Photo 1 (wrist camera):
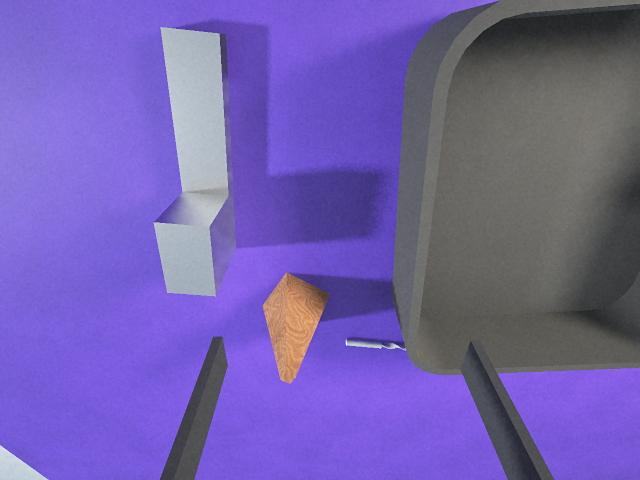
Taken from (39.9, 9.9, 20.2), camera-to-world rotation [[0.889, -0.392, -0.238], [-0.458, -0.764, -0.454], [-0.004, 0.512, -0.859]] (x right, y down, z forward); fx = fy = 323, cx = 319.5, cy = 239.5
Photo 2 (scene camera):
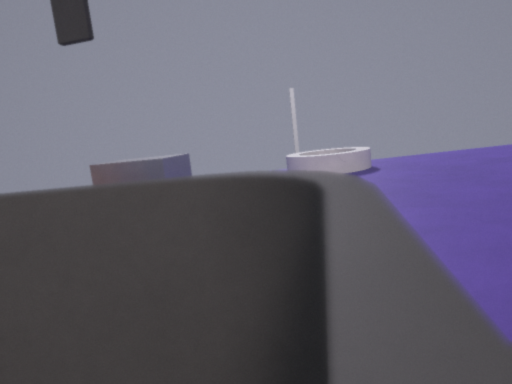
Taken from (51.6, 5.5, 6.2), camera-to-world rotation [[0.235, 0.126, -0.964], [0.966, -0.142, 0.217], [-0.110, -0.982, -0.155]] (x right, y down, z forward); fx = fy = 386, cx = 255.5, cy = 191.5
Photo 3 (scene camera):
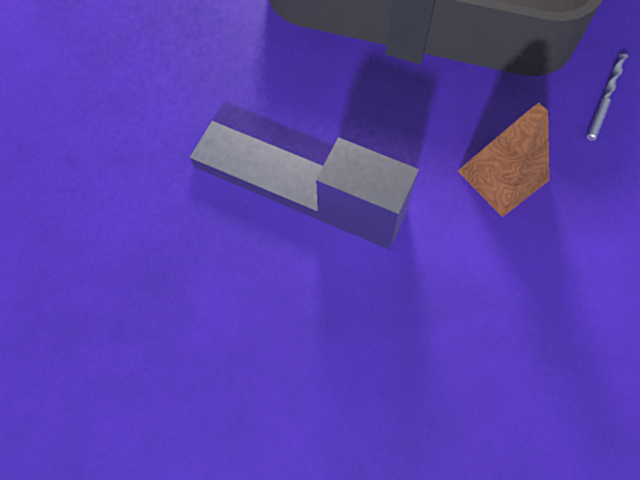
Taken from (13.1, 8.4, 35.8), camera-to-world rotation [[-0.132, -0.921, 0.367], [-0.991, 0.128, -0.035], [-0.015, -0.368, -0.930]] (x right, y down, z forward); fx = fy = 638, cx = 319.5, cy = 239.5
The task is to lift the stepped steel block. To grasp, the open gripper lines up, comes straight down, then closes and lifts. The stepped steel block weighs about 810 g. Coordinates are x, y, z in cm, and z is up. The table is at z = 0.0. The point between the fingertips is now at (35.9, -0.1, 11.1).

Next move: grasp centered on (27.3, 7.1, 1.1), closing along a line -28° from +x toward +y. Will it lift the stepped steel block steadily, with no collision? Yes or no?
Yes
